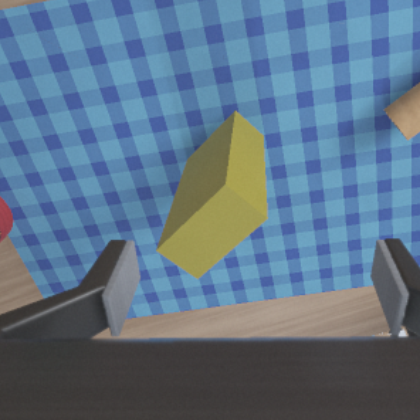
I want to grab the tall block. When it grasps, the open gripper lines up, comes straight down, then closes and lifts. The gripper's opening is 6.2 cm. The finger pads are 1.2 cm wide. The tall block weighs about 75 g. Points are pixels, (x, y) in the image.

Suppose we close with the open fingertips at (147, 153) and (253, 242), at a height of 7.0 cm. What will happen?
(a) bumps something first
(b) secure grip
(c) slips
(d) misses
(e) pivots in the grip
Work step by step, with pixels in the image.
Way in: clear.
The fingers overlap it by 1.8 cm from their tips.
Width at the pads: 2.4 cm
Once gripped, the pads press on it head-on.
Weight: about 75 g
Center of mass: (219, 183), 0.1 cm horizontally from the middle of where it's gripped
The pads can hold that.
Answer: b
